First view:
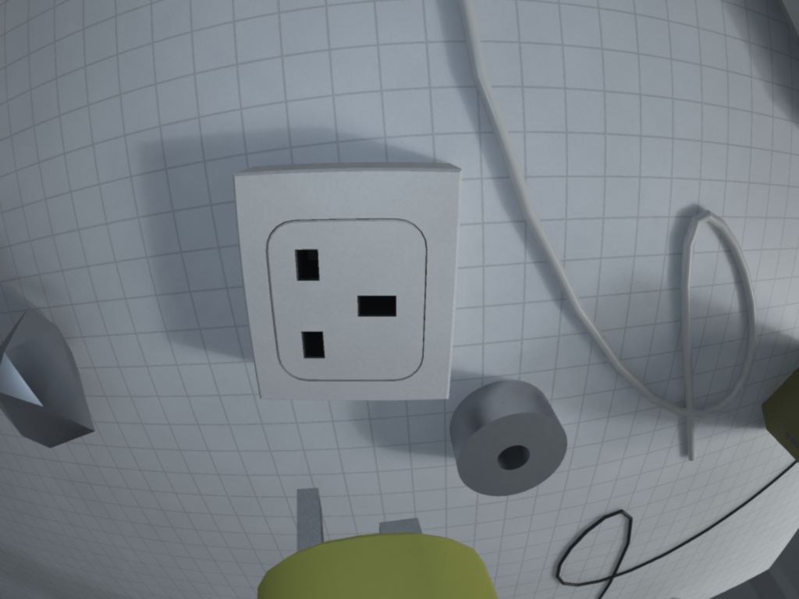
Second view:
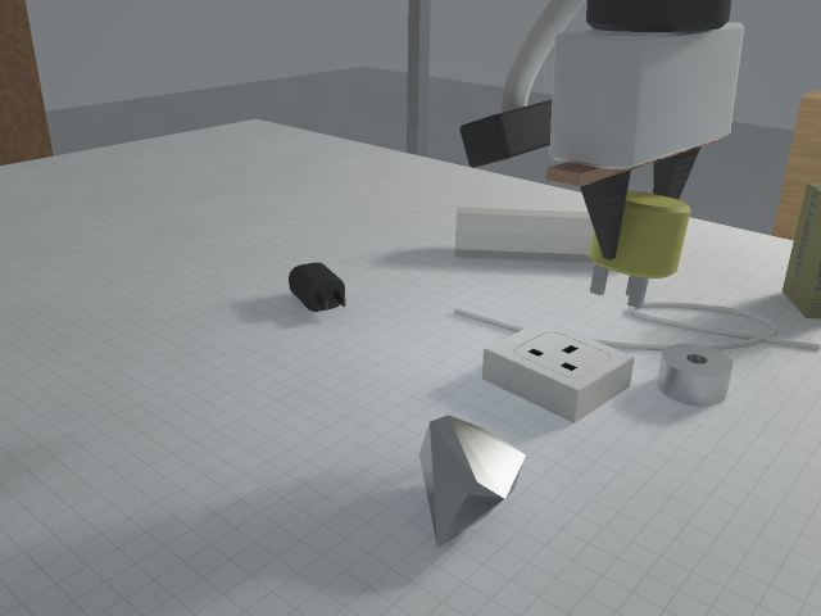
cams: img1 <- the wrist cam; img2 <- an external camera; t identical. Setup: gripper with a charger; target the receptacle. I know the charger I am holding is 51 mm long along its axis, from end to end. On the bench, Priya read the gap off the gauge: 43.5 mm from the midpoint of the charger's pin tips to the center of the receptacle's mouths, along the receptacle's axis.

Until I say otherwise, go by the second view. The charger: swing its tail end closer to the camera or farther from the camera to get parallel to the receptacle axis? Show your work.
If it were straight, the charger would be seen about 67° from end-on
It's seen about 74° from end-on
Its tail end leans 74 - 67 = 7° farther from the camera, so its tip points closer to the camera
Answer: Closer
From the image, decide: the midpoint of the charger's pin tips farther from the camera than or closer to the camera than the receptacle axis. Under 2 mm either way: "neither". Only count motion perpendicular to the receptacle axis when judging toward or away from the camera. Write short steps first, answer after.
The second view: tip at x=625, y=297, receptacle at x=562, y=353
The first view: tip at x=362, y=528, receptacle at x=347, y=306
Let g be the gap along the axis, d the offset away from the second view's camera, and s the offset to the right in the second view
s ≈ 28.9 mm
In the second view it looks 32.3 mm out along the axis: 0.89 g + 0.47 d - 0.02 s = 32.3
In the first view it looks 44.6 mm out along the axis: 0.4 g - 0.62 d + 0.68 s = 44.6
Solving: g = 43.4 mm, d = -12.2 mm
Answer: Closer
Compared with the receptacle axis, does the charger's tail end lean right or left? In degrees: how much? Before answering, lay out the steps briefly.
Tip at x=625, y=297
50 mm back along its center line: x=645, y=201
If it were straight, that would be at x=638, y=203
The difference has a component of 6.9 px right
At about 2.12 px/mm, that's 6.9 / 2.12 = 3.3 mm
Its tail end leans asin(3.3 / 50) = 4° that way, so its tip points left
Answer: Right, 4°
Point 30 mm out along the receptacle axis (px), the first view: x=336, y=368
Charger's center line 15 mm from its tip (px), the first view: x=371, y=588
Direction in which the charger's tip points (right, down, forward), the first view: [-0.18, -0.37, 0.91]
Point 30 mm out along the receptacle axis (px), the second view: x=567, y=304
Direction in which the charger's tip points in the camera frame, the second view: [-0.11, 0.94, 0.32]
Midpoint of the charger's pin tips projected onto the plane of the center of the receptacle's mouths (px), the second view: x=614, y=371
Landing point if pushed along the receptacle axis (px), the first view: x=366, y=407
